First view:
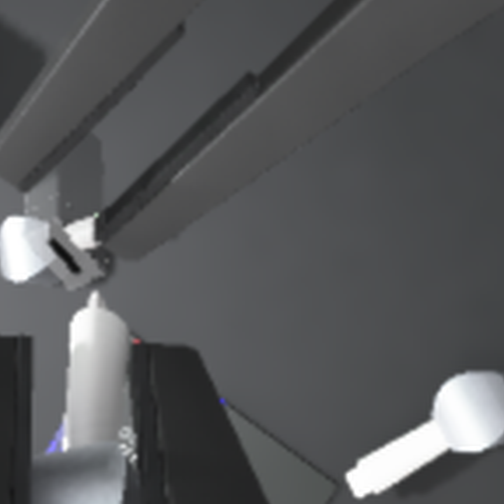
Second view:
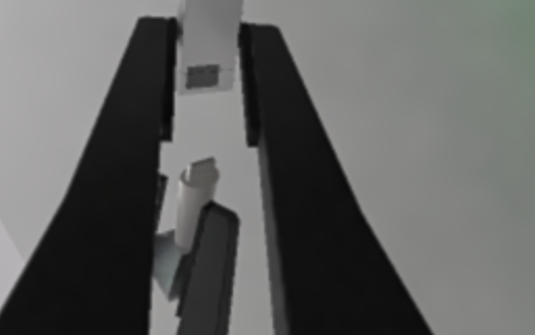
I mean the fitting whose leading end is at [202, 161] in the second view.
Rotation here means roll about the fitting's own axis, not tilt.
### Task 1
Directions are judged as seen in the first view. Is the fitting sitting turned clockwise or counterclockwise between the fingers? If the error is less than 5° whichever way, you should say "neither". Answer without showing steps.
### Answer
Counterclockwise
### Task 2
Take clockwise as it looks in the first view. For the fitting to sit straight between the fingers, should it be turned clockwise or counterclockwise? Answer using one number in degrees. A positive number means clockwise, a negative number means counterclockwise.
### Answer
26
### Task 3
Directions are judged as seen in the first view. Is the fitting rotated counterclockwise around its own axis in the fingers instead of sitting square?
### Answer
Yes
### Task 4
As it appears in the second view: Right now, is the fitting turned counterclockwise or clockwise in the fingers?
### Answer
Clockwise
